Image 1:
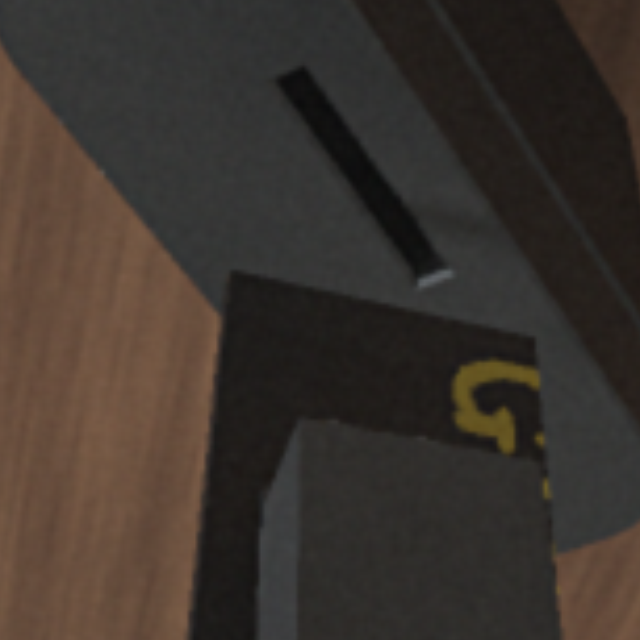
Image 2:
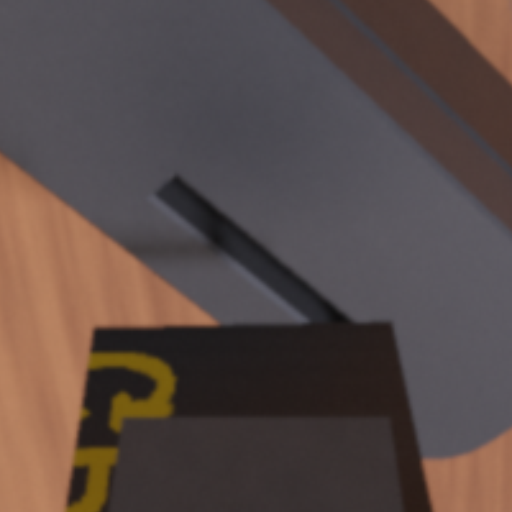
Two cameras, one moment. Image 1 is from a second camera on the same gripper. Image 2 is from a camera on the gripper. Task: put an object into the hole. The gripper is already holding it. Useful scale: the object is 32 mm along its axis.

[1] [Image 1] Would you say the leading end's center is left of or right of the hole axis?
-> right
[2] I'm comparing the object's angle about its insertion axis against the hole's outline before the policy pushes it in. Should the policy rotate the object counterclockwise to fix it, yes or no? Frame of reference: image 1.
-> No.
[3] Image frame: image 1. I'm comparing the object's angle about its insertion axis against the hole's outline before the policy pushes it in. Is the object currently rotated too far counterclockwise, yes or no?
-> Yes.
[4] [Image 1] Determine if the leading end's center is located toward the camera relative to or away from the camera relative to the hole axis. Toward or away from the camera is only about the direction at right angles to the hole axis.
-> away
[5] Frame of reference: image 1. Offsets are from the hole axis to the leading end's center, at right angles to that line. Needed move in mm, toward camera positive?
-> 2.5 mm
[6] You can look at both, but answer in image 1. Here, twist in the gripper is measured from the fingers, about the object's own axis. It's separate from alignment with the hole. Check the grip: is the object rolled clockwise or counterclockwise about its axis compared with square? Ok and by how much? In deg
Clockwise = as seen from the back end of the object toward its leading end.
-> 0°
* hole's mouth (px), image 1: (364, 181)
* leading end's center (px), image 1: (380, 311)
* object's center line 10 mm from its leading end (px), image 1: (379, 414)
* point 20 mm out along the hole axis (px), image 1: (365, 372)
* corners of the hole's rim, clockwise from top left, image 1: (273, 83), (304, 70), (448, 272), (419, 283)
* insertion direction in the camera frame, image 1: [0.00, -0.55, 0.84]
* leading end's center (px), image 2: (243, 333)
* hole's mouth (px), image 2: (263, 269)
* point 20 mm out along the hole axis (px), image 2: (268, 424)
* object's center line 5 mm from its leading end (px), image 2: (244, 374)
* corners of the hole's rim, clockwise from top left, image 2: (153, 197), (174, 178), (365, 336), (344, 352)
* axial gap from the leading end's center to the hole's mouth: 11.7 mm
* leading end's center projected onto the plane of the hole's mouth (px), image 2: (243, 250)
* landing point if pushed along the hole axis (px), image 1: (378, 204)
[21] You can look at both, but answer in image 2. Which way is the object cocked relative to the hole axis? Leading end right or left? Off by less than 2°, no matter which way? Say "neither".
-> neither
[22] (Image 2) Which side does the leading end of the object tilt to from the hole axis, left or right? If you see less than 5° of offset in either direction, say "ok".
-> ok
